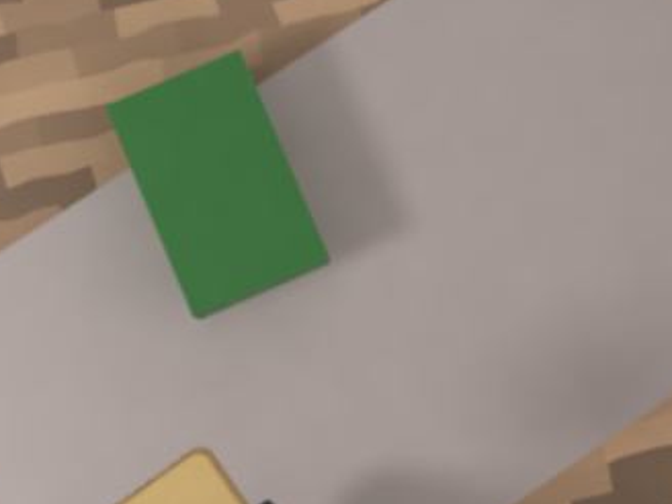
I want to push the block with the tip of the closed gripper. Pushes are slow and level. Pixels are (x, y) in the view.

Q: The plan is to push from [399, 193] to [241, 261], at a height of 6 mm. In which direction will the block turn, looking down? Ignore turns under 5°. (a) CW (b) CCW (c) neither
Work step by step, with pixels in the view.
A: In the view, it goes mostly left.
The center of mass is at [219, 186]. Projected to the push's height, it's at [221, 190].
The push's line passes below the center of mass.
Pushing left, below the center of mass, turns it clockwise.
Answer: a
